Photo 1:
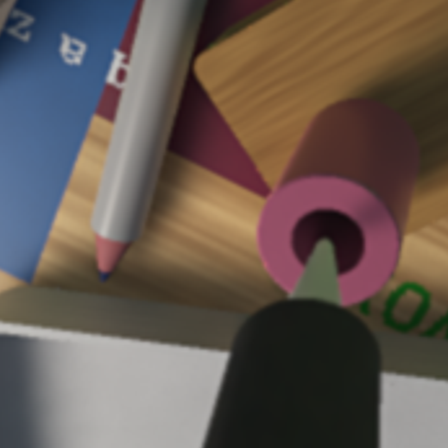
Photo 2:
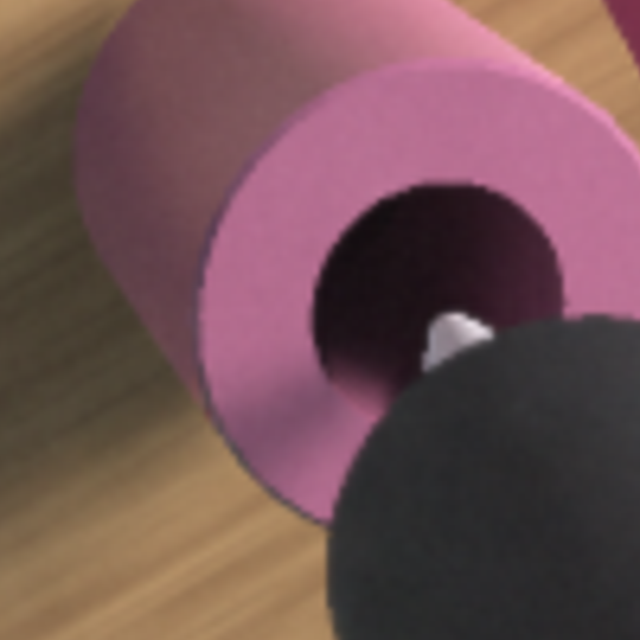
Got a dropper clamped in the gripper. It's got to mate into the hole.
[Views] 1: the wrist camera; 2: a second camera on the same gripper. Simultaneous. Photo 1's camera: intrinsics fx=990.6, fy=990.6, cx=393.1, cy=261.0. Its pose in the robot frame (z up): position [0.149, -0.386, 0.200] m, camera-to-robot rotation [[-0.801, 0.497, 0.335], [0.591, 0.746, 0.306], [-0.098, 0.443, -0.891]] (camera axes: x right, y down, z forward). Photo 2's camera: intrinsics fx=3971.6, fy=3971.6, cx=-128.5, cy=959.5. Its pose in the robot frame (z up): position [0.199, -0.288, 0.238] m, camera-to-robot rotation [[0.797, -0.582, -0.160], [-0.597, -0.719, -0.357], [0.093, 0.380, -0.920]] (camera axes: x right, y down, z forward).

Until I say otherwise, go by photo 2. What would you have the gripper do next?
Tilt the dropper's back end 5° right, pivoting on its leading end. Shift the dropper 0.7 mm toward the top of the picture. Then slide it straight in.
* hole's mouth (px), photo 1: (328, 242)
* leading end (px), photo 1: (324, 246)
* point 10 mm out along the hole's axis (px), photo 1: (317, 271)
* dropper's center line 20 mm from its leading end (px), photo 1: (314, 309)
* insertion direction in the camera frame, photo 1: [0.10, -0.44, 0.89]
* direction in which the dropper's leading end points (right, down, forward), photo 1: [0.01, -0.44, 0.90]
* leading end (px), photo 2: (452, 338)
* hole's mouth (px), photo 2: (438, 309)
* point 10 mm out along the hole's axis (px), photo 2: (489, 362)
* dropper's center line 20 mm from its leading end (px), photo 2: (518, 458)
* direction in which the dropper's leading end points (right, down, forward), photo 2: [0.00, -0.39, 0.92]
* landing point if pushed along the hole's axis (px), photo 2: (439, 324)
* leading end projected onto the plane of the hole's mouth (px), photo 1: (327, 238)
